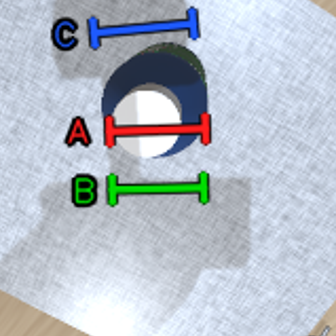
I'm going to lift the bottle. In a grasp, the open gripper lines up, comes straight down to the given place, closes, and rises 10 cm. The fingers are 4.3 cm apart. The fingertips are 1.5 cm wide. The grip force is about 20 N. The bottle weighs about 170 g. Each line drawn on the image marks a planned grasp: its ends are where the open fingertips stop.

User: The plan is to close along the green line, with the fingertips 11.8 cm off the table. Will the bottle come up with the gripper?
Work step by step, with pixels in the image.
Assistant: Open fingertips: [112, 189] and [203, 187]
Way in: clear.
Between the pads: nothing. They close 1.4 cm to the side of it.
Answer: No
